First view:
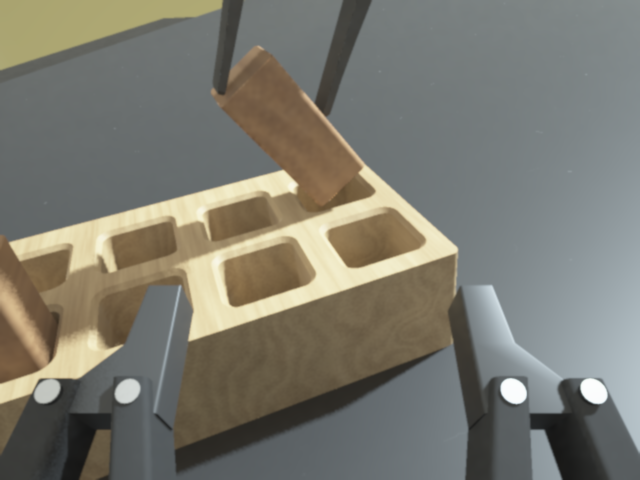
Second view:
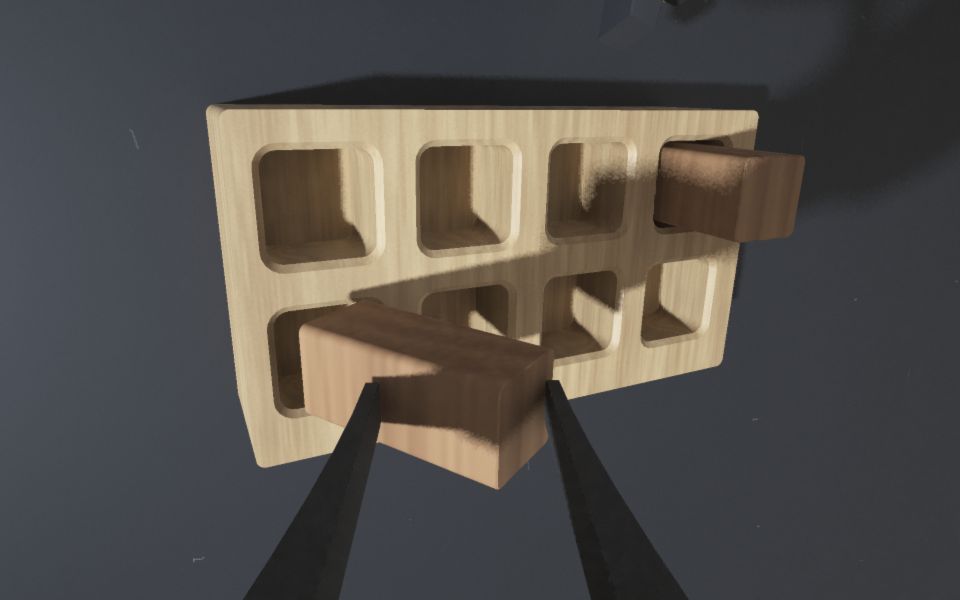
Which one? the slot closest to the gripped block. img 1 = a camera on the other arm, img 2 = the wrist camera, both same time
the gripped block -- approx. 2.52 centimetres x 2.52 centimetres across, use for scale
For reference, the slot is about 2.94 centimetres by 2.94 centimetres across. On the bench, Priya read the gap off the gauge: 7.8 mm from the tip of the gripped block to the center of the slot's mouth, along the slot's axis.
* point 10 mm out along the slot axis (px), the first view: (328, 168)
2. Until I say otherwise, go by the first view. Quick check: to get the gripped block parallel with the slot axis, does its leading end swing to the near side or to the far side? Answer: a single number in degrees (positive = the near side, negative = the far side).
10
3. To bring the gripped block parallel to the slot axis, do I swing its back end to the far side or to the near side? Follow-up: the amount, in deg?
10 degrees to the far side
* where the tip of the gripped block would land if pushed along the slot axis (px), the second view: (329, 344)
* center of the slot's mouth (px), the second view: (332, 357)
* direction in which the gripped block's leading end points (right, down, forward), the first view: [0.60, 0.56, 0.58]
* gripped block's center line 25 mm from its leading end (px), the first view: (296, 136)
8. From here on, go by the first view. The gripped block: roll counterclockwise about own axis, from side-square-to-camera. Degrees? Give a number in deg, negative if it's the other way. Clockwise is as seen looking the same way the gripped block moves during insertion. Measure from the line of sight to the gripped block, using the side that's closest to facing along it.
1
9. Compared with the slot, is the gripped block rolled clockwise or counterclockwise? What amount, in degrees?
1 degree counterclockwise
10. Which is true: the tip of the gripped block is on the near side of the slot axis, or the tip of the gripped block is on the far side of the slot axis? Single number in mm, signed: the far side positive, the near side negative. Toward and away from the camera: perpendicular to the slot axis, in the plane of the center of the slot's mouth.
-4
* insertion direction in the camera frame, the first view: [0.12, 0.82, 0.56]
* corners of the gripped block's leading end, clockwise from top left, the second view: (298, 326), (365, 299), (369, 378), (305, 414)
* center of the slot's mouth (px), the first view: (330, 188)
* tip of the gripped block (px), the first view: (332, 176)
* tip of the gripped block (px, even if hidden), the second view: (336, 354)
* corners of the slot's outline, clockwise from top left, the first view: (290, 183), (348, 167), (374, 193), (310, 212)
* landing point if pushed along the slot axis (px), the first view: (334, 192)
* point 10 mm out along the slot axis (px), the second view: (340, 371)
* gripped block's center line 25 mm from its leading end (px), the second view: (410, 379)
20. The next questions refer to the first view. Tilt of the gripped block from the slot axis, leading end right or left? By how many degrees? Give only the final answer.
30 degrees right
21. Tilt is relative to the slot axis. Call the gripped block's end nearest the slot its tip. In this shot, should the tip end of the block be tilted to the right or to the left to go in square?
It should be tilted to the left.
